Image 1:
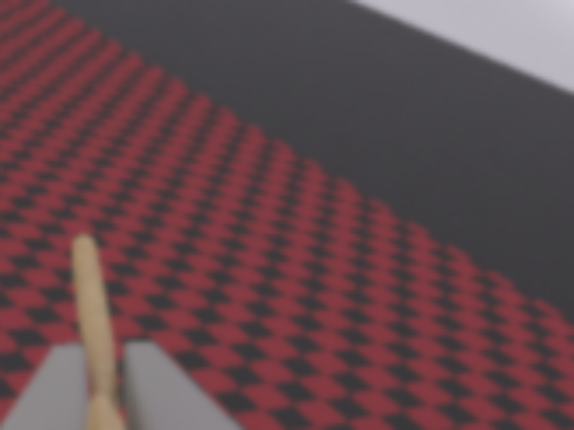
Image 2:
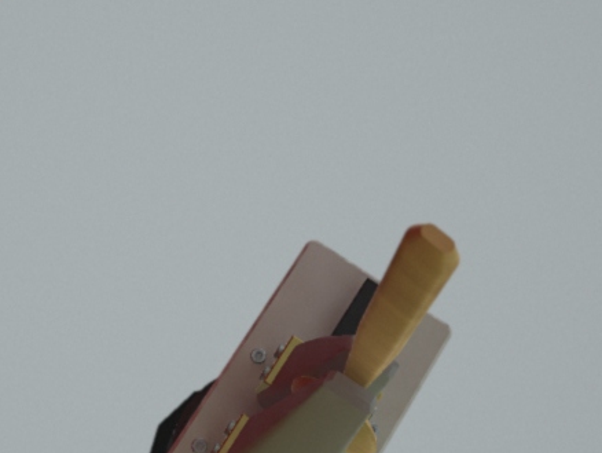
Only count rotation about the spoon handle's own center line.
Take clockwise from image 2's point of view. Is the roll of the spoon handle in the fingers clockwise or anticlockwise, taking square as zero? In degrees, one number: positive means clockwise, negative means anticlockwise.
9
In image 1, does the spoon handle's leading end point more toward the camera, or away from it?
Away
